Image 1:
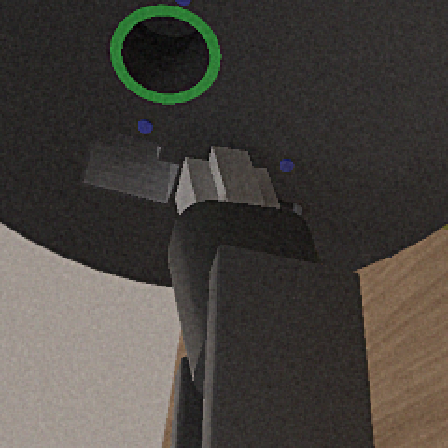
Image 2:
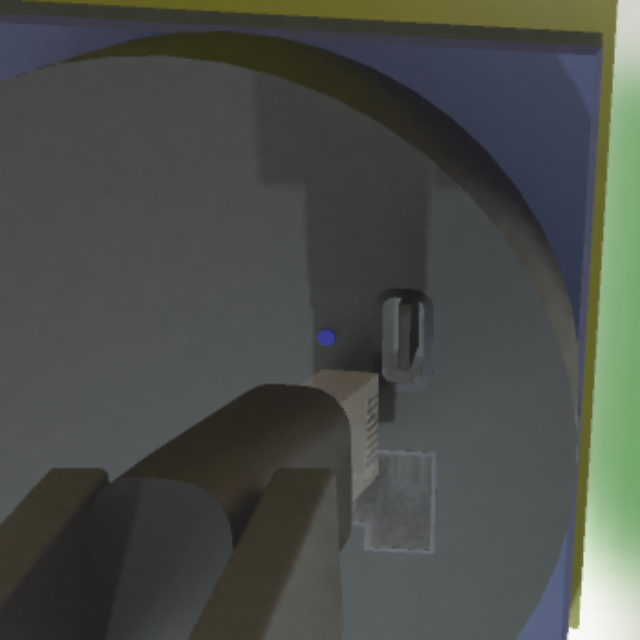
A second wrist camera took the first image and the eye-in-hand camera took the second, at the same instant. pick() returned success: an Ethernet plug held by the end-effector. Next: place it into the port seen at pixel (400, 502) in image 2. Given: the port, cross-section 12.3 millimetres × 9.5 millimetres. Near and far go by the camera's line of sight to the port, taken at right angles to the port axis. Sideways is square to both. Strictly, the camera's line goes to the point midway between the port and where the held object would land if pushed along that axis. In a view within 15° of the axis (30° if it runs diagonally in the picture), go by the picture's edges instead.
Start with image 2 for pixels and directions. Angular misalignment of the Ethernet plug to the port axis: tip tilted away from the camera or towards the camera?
away
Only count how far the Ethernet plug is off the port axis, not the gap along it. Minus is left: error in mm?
-8.5 mm
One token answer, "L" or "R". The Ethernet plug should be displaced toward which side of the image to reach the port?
R
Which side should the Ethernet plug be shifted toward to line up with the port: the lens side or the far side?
the far side
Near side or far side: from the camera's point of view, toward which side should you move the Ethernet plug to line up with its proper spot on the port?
Far side
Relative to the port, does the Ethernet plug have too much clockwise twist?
No.
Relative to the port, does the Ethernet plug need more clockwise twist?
Yes.
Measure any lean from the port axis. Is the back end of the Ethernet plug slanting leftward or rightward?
It slants leftward.
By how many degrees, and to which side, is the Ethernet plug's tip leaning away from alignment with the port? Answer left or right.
12 degrees, right
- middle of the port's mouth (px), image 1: (131,174)
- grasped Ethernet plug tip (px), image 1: (220,182)
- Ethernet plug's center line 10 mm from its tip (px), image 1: (231,222)
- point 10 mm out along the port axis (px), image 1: (125,220)
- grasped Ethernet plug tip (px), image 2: (351,420)
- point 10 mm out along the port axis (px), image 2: (384,551)
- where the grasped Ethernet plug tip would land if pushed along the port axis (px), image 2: (357,407)
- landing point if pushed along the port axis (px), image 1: (221,167)
